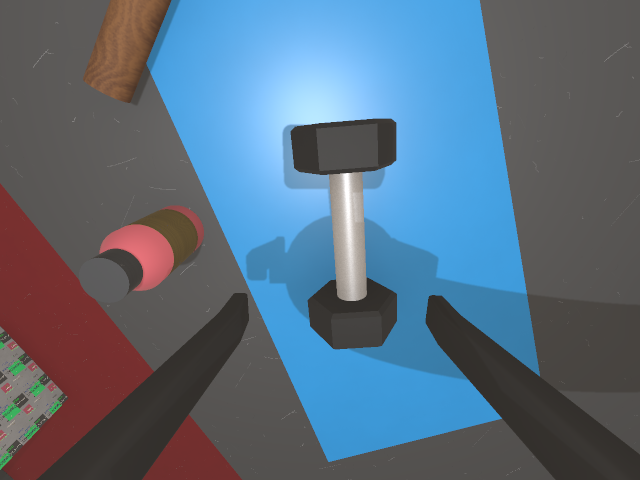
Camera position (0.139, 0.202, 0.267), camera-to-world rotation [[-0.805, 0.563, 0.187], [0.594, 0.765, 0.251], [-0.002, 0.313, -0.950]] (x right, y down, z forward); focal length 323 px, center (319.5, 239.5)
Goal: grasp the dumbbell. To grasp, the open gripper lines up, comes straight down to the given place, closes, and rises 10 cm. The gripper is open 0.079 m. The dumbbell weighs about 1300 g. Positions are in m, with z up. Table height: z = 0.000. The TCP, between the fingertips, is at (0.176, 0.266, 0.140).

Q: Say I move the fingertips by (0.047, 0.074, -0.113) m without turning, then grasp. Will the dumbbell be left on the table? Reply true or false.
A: true

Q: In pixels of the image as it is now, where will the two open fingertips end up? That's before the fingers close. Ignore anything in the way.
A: (290, 330) and (382, 331)

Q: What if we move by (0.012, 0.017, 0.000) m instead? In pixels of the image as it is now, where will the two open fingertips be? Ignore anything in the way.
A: (253, 346) and (423, 348)

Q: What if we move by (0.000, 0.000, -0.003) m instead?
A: (249, 304) and (424, 306)

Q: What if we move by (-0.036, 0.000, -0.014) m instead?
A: (315, 251) and (486, 253)

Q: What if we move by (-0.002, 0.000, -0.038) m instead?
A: (266, 270) and (408, 272)

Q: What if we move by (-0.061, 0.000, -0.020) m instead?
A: (358, 216) and (527, 218)

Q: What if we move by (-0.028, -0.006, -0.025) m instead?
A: (294, 242) and (453, 244)

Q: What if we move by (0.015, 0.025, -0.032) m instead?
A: (268, 323) and (408, 325)

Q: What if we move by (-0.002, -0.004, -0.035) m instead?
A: (259, 266) and (405, 268)
